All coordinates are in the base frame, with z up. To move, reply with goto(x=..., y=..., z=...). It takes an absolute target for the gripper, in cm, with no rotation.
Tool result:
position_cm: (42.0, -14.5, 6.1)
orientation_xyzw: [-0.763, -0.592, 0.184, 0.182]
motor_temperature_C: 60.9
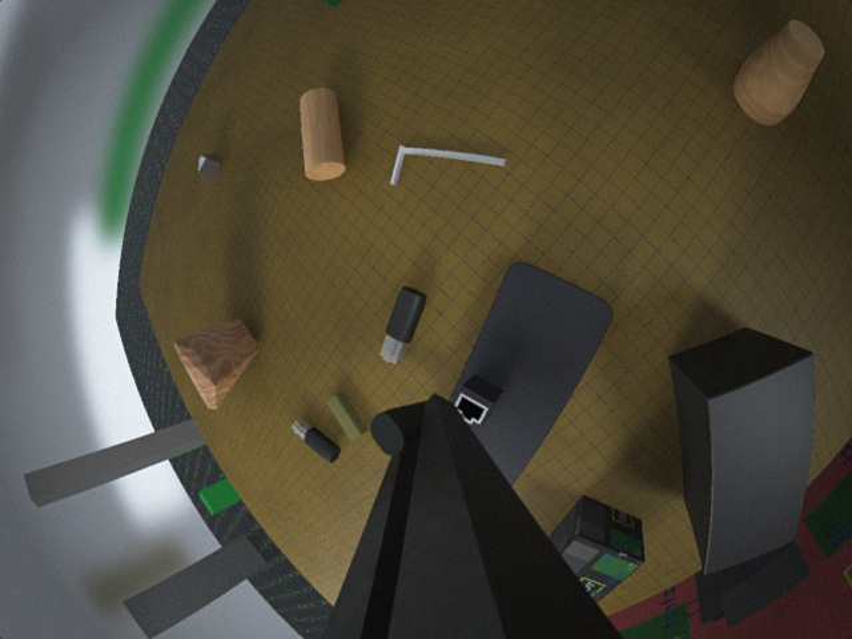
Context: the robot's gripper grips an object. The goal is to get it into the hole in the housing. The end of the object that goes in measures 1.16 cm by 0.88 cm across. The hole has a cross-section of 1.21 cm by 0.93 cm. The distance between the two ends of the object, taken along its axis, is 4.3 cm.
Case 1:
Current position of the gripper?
(42.0, -14.5, 6.1)
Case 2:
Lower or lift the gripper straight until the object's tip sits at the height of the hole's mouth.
goto(x=42.0, y=-14.5, z=5.0)
